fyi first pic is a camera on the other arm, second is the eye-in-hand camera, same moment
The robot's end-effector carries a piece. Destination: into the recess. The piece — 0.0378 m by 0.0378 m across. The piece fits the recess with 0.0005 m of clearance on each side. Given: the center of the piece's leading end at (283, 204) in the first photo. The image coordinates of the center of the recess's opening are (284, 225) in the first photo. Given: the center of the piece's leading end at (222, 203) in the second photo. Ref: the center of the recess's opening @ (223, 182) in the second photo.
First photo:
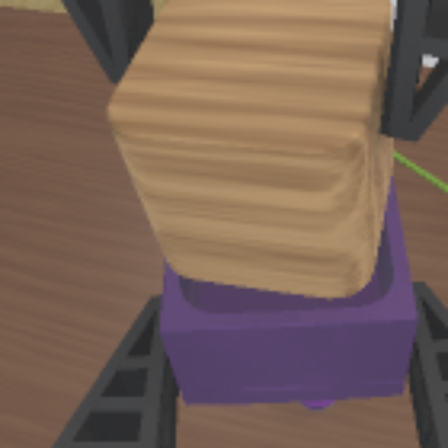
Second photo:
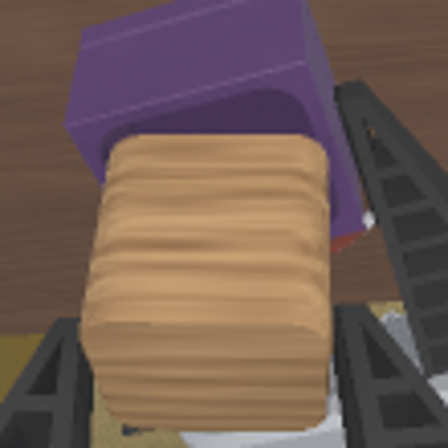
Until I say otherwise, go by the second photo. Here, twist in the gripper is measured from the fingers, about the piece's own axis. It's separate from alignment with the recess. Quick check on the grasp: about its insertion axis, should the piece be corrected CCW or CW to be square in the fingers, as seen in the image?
CW
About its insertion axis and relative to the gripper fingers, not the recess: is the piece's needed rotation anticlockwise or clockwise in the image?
clockwise
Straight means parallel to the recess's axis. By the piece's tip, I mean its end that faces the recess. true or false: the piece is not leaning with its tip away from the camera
true
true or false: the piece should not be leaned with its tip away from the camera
false
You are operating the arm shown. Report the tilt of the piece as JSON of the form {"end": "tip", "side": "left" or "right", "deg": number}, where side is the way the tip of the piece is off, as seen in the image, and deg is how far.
{"end": "tip", "side": "right", "deg": 3.3}
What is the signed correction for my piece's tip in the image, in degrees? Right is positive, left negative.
-3.3°
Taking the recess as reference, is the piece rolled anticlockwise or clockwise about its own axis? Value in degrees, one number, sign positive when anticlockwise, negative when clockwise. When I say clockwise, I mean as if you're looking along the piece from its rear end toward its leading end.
-15.1
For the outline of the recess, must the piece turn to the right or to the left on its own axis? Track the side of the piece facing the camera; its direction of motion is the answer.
left
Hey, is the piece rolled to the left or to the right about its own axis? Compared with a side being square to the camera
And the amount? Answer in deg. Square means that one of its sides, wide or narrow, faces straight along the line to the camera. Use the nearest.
6.7° left
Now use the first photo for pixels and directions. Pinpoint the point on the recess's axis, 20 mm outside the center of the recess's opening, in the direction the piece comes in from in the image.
(279, 150)
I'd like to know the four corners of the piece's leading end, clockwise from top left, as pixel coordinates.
(218, 125), (394, 141), (365, 301), (160, 272)
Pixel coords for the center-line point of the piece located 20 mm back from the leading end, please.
(268, 129)
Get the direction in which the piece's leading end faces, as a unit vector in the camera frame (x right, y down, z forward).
[0.08, 0.66, 0.74]
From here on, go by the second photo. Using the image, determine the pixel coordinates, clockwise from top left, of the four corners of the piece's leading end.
(108, 135), (324, 133), (322, 261), (138, 261)
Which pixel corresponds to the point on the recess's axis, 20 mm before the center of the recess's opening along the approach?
(223, 264)
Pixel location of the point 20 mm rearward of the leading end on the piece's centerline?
(216, 294)
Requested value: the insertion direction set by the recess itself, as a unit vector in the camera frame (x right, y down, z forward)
[-0.02, -0.69, 0.72]
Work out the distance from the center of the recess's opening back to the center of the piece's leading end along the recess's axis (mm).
5.8
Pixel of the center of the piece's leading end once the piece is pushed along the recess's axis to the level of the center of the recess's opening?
(222, 181)
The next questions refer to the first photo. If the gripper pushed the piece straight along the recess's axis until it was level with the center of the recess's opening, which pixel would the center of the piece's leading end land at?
(284, 224)
